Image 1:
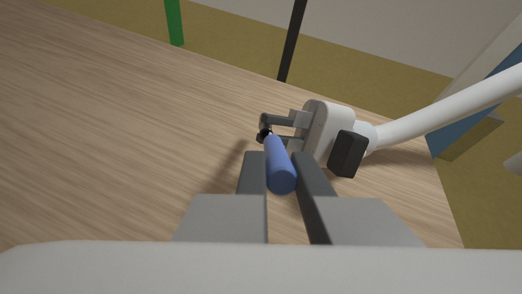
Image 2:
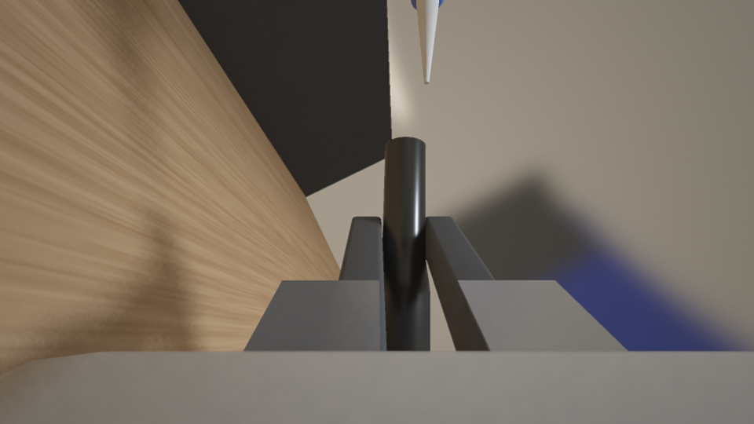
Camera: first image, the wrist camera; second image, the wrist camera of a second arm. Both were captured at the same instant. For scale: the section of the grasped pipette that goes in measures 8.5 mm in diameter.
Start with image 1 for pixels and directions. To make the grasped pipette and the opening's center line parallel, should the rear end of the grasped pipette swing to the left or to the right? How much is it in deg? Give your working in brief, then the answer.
Tip at [270, 133]
50 mm back along its center line: [274, 149]
If it were straight, that would be at [273, 149]
The difference has a component of 0.7 px to the right
At about 1.64 px/mm, that's 0.7 / 1.64 = 0.4 mm
Its rear end leans asin(0.4 / 50) = 0° that way
Final answer: 0°
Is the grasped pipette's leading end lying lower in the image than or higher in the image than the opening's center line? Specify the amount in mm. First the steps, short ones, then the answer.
Tip at [270, 133], opening at [266, 134]
Gap along the axis ≈ 23.0 mm
Pushed straight in, it lands at [269, 128]
Its miss has a component of 6.5 px toward the top of the picture
Scale that way ≈ 1.01 px/mm
Offset = 6.5 / 1.01 = 6.4 mm
Final answer: Higher, 6.4 mm
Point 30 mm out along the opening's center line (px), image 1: [266, 142]
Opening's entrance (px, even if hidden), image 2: [405, 145]
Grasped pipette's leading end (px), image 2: [426, 82]
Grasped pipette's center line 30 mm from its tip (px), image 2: [427, 9]
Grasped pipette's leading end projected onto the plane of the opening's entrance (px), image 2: [426, 144]
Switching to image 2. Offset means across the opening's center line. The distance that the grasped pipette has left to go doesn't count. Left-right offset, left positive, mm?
-7.0 mm
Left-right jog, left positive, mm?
7.0 mm
